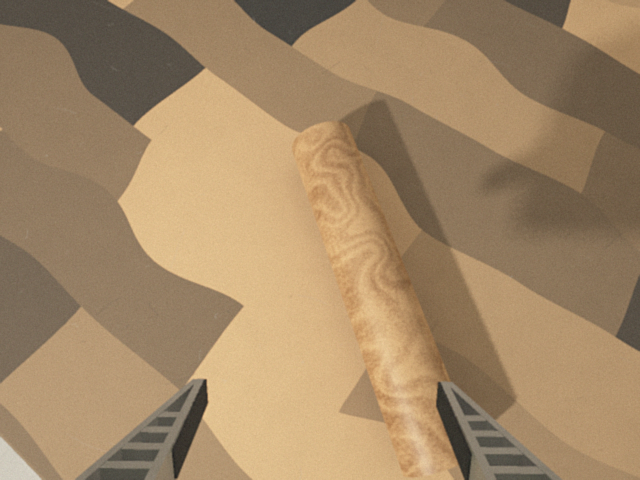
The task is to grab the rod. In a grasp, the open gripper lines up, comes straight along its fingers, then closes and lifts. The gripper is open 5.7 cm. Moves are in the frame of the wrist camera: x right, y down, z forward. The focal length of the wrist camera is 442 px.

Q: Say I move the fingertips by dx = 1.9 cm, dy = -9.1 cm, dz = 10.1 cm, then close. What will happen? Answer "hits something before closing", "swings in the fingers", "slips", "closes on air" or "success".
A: closes on air

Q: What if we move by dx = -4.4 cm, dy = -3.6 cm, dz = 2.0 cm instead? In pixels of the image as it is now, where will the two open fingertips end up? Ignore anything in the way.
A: (74, 243) and (267, 245)

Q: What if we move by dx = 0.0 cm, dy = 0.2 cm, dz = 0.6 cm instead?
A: (213, 389) and (430, 392)

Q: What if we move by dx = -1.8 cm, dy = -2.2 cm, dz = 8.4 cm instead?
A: (214, 275) and (344, 276)

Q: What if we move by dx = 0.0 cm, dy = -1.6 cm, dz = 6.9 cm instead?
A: (251, 293) and (391, 295)

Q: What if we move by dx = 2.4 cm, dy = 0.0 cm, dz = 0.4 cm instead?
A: (302, 385) and (524, 388)

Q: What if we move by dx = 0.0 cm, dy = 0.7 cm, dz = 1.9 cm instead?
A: (224, 392) and (419, 394)

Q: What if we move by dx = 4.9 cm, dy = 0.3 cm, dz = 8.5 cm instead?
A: (366, 331) and (495, 332)

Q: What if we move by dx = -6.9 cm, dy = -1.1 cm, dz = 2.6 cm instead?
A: (8, 327) and (191, 329)
